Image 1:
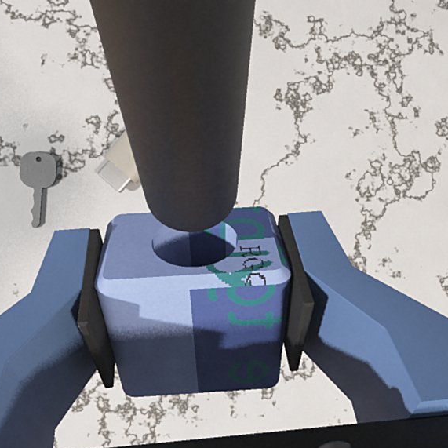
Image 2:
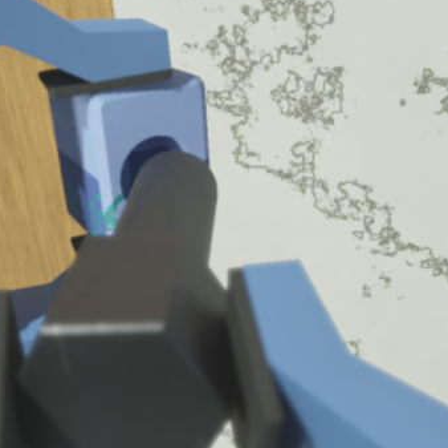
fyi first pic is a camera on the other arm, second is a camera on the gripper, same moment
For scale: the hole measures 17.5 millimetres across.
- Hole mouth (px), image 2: (157, 176)
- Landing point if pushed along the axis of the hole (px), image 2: (158, 176)
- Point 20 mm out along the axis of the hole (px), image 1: (188, 146)

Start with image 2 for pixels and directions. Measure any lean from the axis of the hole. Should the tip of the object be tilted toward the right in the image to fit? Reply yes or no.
no

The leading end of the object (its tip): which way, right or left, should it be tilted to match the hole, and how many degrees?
Left, 29°
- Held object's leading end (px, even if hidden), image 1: (191, 196)
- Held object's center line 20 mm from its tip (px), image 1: (185, 125)
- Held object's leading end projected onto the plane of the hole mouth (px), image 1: (194, 240)

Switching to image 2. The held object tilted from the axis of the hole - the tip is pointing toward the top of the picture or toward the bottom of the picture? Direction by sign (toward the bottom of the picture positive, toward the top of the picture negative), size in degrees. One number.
-3

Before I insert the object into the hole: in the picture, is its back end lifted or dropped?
Dropped
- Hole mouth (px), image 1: (194, 240)
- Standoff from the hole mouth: 10.2 mm
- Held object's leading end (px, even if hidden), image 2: (177, 189)
